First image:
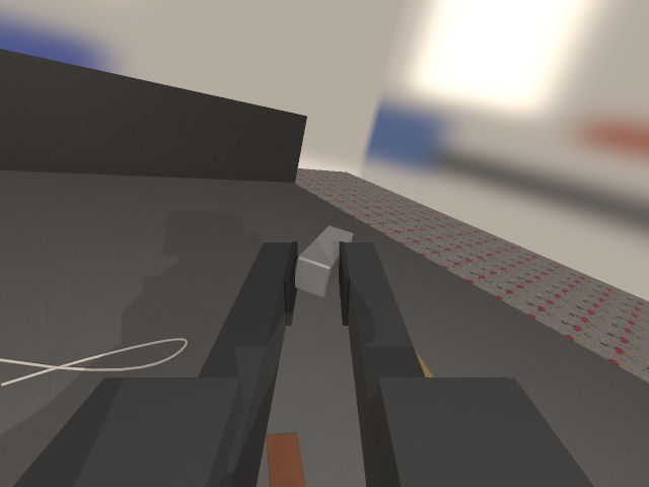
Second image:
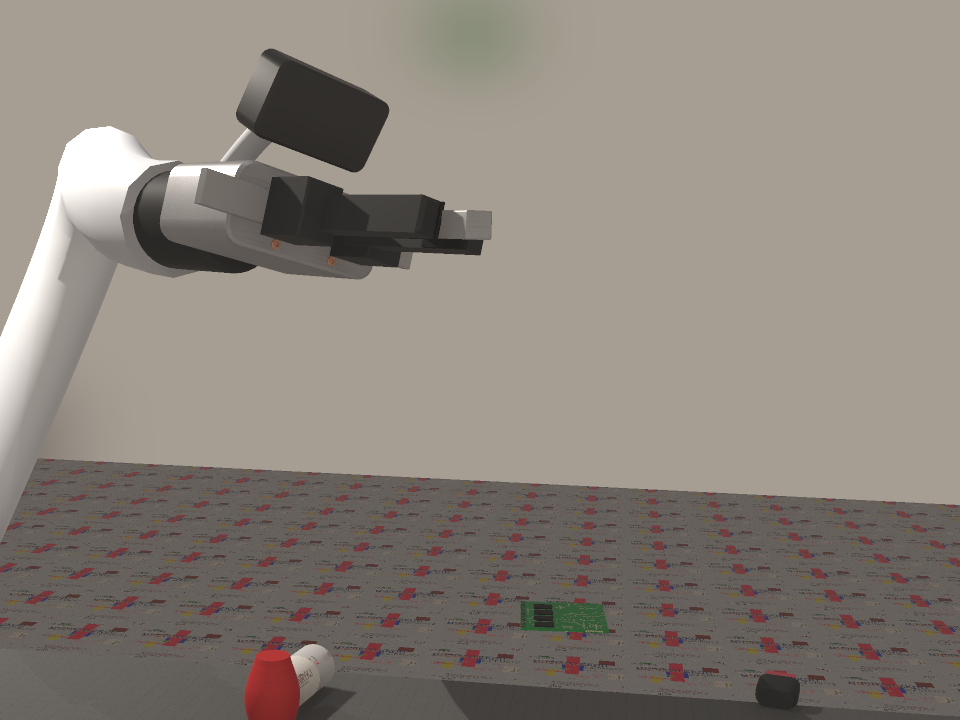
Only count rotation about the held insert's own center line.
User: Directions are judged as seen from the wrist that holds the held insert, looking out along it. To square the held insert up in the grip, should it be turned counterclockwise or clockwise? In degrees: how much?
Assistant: counterclockwise, 13 deg
